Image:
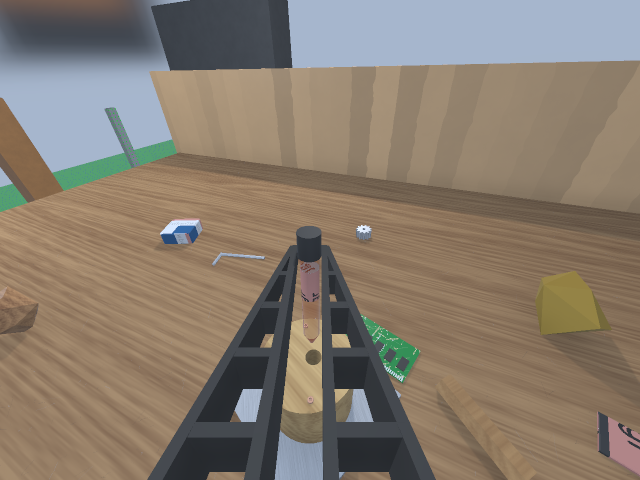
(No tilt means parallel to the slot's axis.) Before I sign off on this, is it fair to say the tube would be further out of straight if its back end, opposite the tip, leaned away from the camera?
Yes
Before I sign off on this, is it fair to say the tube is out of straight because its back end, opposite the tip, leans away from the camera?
Yes
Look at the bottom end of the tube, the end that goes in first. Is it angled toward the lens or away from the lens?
toward
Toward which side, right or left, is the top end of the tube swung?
right
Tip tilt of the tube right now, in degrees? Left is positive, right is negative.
+2°
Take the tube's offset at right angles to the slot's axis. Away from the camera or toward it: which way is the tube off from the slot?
toward
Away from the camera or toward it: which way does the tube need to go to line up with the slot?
away
